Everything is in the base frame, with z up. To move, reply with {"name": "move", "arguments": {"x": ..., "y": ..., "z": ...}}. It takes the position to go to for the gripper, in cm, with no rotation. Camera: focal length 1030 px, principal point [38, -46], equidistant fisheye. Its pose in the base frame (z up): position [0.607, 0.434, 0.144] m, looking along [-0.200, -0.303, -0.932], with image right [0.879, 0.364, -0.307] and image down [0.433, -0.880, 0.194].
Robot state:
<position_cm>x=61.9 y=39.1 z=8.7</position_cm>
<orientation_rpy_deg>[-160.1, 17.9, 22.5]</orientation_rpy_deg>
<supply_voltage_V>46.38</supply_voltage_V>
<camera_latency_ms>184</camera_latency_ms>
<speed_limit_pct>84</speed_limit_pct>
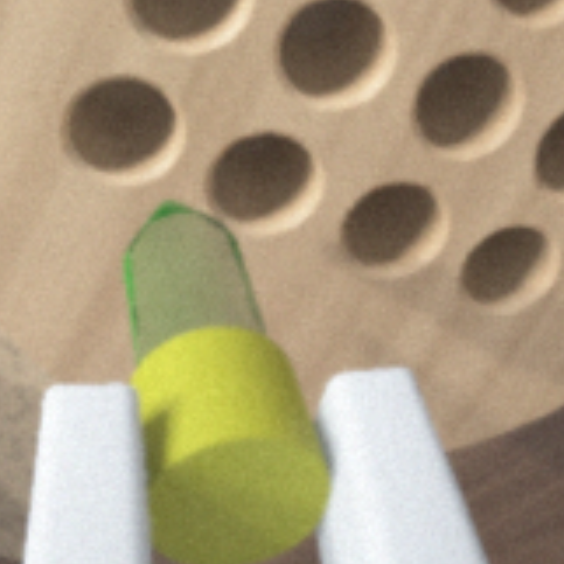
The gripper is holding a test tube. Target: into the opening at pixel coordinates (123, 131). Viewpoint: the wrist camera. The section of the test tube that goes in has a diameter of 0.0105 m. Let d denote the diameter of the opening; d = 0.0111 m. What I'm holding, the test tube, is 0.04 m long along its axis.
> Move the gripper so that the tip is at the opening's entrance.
{"name": "move", "arguments": {"x": 61.1, "y": 39.4, "z": 8.2}}
